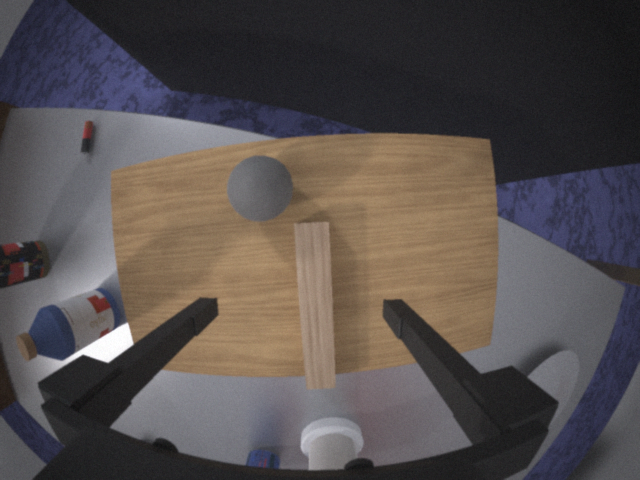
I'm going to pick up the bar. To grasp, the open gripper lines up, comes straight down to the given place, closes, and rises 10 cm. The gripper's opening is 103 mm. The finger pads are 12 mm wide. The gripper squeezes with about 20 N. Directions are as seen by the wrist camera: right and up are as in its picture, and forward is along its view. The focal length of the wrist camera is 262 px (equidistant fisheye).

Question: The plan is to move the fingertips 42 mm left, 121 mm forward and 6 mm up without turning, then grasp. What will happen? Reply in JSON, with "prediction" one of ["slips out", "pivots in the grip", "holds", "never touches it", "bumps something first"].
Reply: {"prediction": "bumps something first"}

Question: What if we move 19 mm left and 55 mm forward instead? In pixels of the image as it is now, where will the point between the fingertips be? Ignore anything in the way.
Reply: [281, 291]

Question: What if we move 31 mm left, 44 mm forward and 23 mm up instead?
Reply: [263, 264]

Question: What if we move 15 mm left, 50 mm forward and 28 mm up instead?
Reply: [284, 258]

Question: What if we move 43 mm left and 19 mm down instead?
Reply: [233, 334]

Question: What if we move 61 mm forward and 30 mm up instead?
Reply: [304, 254]

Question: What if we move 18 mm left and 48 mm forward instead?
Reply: [280, 293]

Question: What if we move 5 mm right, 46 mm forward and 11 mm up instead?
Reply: [309, 280]

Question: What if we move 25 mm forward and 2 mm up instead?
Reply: [301, 297]
